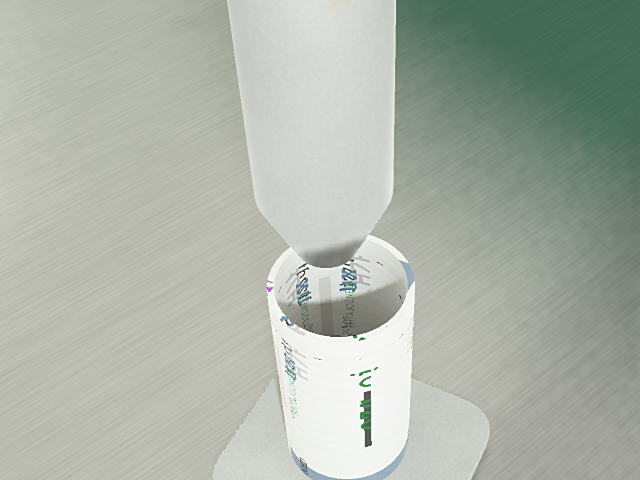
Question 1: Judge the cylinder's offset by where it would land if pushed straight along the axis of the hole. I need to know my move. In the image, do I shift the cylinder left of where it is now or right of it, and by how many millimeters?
Right of it, 2.7 mm
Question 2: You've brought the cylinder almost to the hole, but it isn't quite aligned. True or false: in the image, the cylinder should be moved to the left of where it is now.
False
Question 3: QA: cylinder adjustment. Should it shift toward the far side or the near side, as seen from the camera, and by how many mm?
Near side, 2.6 mm
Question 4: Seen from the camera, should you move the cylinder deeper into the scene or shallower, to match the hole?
Shallower
